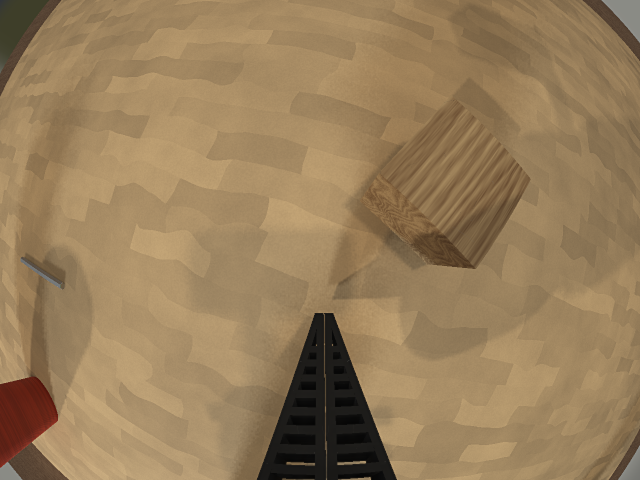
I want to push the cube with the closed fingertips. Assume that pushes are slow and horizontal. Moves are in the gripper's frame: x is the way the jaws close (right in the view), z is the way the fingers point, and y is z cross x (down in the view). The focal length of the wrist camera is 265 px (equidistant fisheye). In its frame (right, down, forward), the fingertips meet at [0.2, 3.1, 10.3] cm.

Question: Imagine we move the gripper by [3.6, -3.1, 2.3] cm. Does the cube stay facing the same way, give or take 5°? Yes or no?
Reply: Yes

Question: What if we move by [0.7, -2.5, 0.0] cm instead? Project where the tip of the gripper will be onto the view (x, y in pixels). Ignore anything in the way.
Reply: [345, 268]
